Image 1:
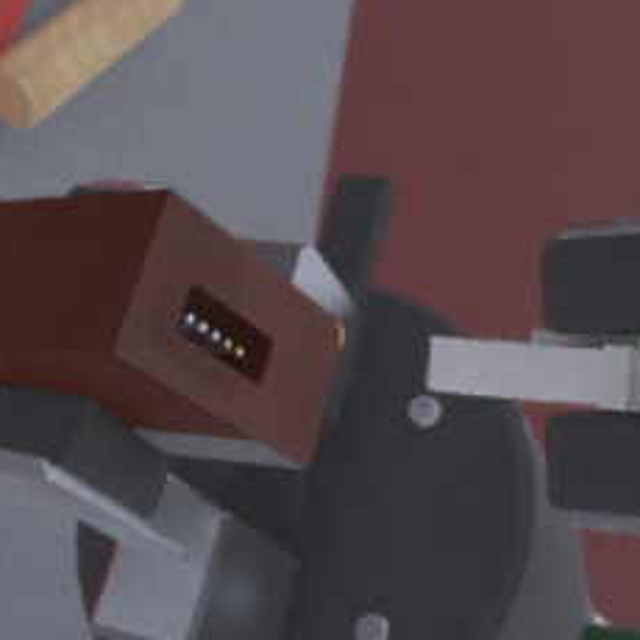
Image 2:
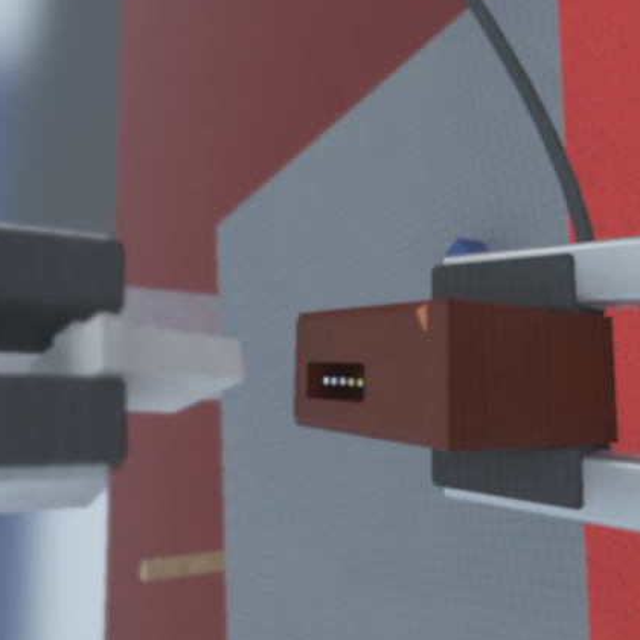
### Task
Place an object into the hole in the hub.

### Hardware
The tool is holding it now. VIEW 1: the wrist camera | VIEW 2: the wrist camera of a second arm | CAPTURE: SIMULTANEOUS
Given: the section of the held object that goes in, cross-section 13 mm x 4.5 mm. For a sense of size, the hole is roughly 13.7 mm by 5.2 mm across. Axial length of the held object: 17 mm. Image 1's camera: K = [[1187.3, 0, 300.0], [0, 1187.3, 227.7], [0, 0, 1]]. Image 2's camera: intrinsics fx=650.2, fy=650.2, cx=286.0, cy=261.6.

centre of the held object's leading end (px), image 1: [450, 366]
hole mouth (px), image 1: [227, 336]
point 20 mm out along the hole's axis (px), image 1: [400, 340]
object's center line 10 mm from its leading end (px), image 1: [561, 375]
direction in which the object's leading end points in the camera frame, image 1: [-0.91, -0.03, 0.42]
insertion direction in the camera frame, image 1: [-0.79, 0.04, 0.61]
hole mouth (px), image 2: [333, 381]
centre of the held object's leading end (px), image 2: [205, 377]
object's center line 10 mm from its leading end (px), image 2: [126, 371]
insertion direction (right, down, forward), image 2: [0.85, 0.11, 0.51]
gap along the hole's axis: 21.6 mm
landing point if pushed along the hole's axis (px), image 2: [361, 381]
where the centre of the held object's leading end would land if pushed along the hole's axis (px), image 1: [264, 358]
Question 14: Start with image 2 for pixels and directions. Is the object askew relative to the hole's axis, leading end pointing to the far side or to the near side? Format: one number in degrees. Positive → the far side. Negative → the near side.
+13
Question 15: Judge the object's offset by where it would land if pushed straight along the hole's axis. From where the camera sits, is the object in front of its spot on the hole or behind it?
in front
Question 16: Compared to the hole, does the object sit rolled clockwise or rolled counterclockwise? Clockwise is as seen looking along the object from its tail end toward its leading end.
counterclockwise
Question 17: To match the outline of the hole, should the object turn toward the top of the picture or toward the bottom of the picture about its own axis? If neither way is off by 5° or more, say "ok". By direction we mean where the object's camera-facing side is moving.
down
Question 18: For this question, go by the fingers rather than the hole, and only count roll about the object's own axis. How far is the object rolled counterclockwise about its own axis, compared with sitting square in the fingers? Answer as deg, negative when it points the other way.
-3
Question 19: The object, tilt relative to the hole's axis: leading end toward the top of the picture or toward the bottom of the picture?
down
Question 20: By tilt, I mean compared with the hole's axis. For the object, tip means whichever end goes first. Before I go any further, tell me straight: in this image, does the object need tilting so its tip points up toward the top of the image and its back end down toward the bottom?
Yes
